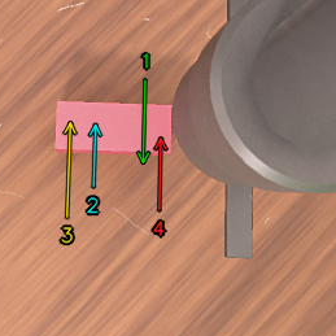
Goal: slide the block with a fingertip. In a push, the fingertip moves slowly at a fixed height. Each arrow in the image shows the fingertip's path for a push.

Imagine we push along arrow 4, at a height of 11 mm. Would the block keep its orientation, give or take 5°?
No

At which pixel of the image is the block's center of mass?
[111, 129]
